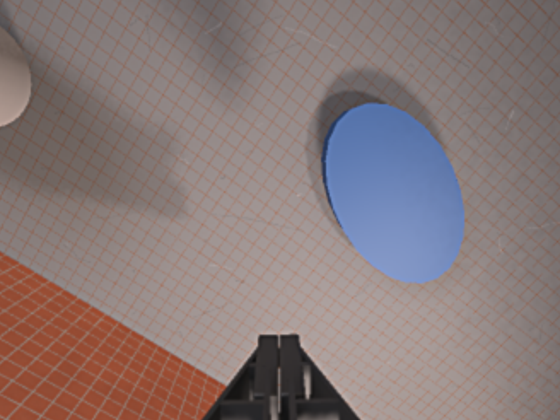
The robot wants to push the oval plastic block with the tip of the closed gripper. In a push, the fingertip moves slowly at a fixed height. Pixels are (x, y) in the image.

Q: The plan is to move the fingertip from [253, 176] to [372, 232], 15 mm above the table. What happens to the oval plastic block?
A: It slides, and turns counterclockwise by about 20° (seen from above).
